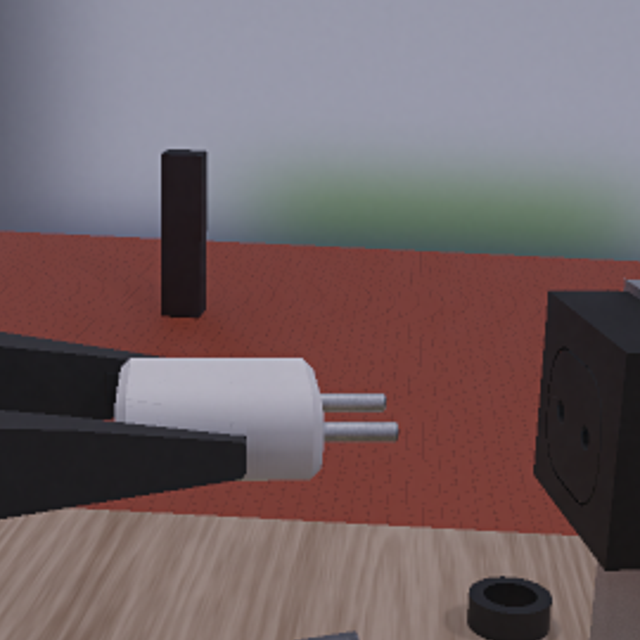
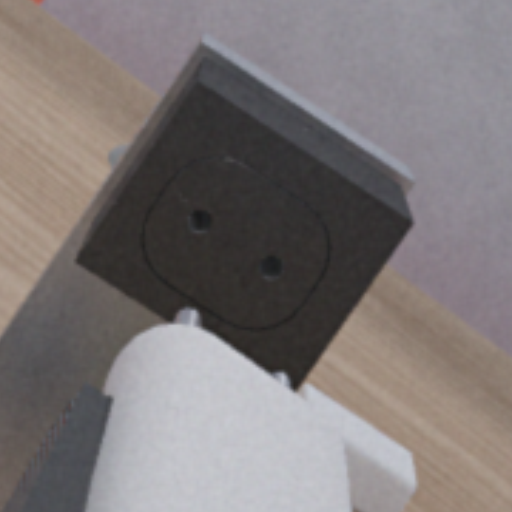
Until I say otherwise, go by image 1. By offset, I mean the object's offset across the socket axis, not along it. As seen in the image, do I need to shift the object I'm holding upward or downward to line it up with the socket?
downward
